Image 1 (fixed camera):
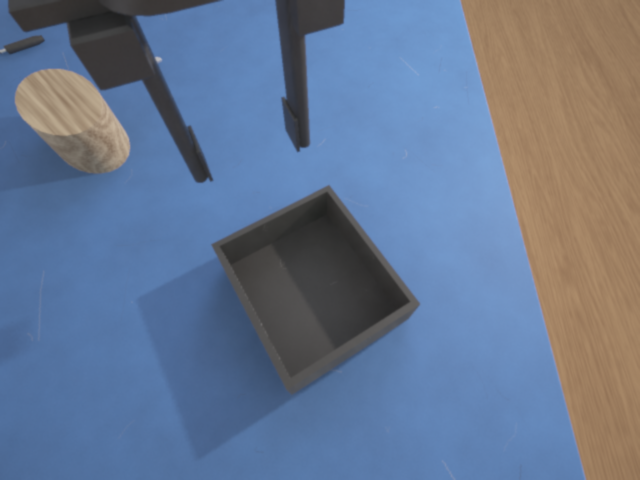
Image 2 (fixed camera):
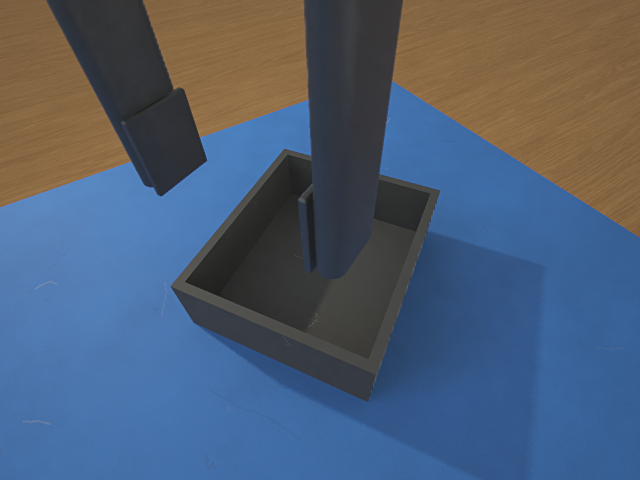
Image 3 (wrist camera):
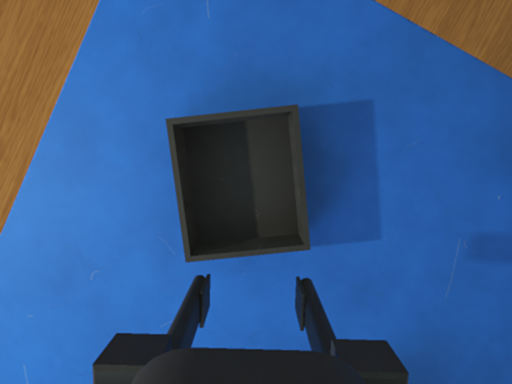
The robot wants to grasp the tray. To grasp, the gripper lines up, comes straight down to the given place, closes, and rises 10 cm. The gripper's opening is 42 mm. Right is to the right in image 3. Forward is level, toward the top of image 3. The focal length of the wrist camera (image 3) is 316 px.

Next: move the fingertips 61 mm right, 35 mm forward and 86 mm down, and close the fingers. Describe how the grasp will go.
A finger hits the tray on the way in.

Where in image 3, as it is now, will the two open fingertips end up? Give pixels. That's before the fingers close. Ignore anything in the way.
(307, 195) and (363, 196)

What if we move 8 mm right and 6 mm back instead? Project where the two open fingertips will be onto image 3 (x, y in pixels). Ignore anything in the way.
(226, 300) and (310, 303)

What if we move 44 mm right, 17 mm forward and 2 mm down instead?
(299, 254) and (384, 256)

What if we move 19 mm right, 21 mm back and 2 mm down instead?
(249, 327) and (332, 329)

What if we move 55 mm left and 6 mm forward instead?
(97, 277) and (183, 279)
